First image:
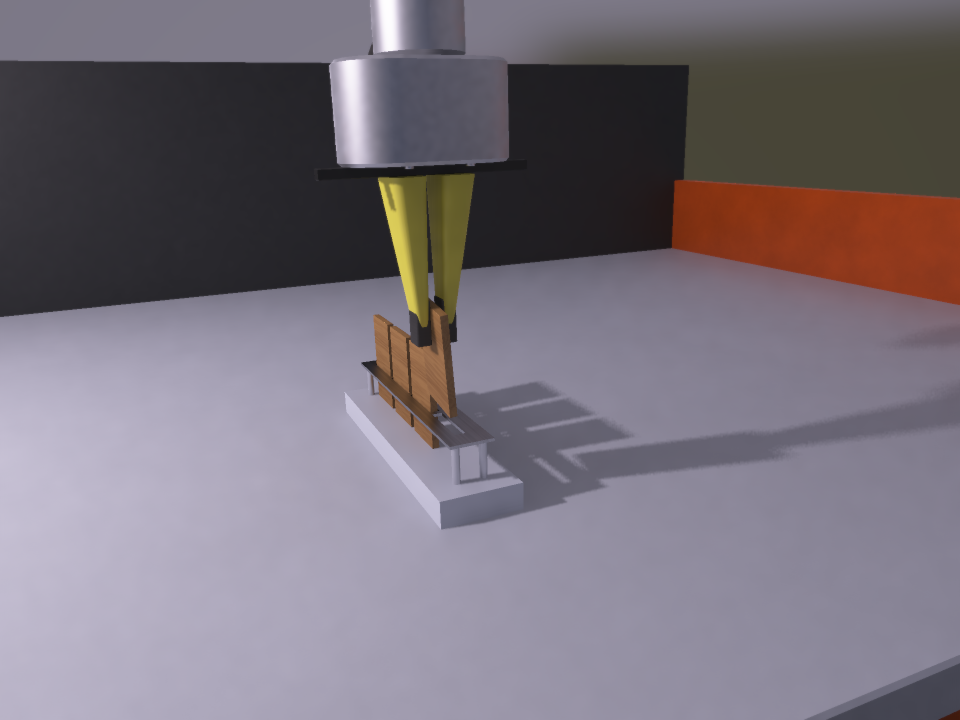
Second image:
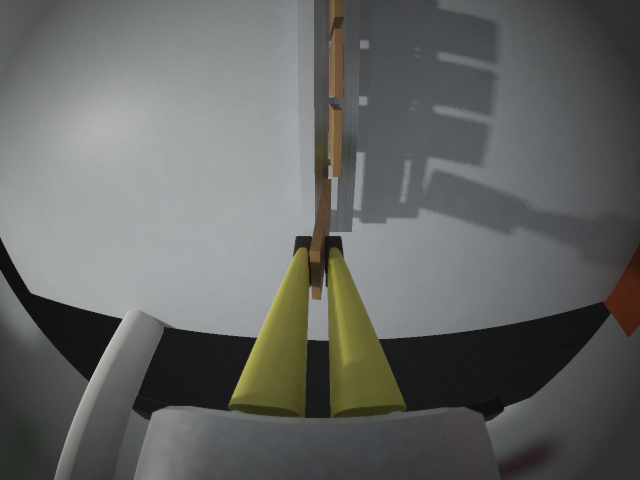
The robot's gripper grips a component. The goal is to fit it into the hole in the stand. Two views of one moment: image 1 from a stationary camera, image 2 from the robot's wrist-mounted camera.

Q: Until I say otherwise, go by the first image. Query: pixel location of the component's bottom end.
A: (442, 403)

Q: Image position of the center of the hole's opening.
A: (448, 423)

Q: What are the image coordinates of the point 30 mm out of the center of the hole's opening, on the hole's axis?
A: (446, 377)

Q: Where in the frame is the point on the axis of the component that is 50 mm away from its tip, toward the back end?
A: (434, 330)

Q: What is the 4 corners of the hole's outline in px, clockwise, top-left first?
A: (432, 414), (442, 412), (465, 432), (454, 435)

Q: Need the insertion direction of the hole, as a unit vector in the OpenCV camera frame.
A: [0.03, 0.96, 0.29]

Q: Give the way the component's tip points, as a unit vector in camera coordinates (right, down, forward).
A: [0.07, 0.89, 0.46]

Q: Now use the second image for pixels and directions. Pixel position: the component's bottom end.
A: (327, 202)

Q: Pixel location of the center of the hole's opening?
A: (332, 191)

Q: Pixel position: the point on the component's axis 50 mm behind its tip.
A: (319, 254)

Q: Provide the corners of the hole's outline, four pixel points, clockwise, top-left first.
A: (328, 165), (338, 165), (336, 214), (327, 214)

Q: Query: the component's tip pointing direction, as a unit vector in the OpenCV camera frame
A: [0.11, -0.66, 0.74]

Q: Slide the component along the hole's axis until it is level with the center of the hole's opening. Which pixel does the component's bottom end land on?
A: (327, 194)

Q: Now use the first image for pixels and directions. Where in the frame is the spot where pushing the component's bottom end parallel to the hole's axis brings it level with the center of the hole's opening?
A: (443, 425)

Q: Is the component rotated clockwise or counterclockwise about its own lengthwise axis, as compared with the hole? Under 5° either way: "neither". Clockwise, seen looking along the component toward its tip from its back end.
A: neither

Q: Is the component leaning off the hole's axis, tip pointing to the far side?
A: yes

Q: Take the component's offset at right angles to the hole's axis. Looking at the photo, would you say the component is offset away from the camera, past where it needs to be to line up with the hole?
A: No

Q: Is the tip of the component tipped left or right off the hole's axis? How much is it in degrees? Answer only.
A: right, 3°

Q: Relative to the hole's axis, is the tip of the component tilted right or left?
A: right

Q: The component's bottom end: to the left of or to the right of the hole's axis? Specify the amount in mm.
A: left, 3 mm
